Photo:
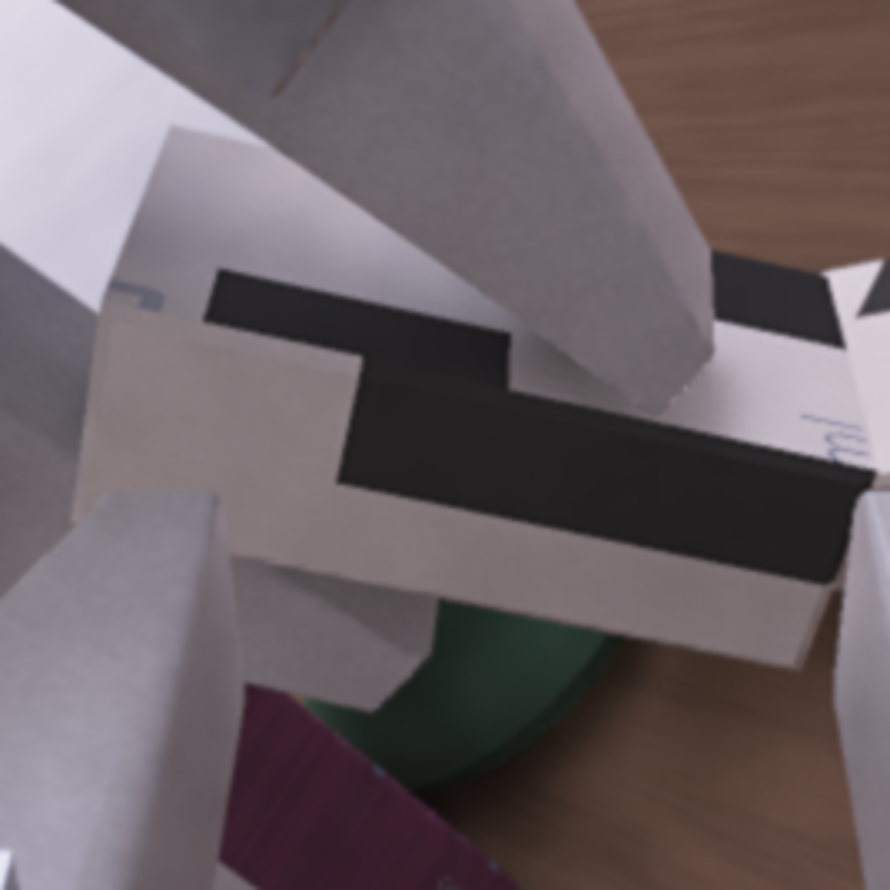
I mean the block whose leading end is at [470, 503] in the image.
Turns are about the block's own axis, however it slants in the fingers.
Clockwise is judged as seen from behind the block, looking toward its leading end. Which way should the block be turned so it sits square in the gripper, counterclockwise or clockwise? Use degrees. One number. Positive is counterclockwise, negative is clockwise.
24
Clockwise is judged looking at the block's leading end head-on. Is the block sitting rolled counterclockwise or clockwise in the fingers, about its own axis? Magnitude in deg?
24 deg counterclockwise
